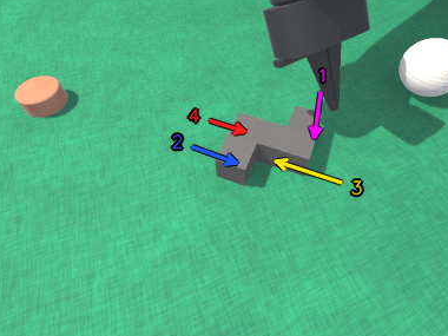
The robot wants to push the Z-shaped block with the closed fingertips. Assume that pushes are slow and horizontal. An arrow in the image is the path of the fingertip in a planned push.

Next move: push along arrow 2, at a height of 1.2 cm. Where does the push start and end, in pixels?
From (192, 147) to (236, 162)

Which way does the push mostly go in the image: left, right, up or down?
right

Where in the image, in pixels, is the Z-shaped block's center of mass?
(271, 143)

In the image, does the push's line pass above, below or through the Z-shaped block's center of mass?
Below it

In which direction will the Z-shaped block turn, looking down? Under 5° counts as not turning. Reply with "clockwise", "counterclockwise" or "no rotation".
counterclockwise
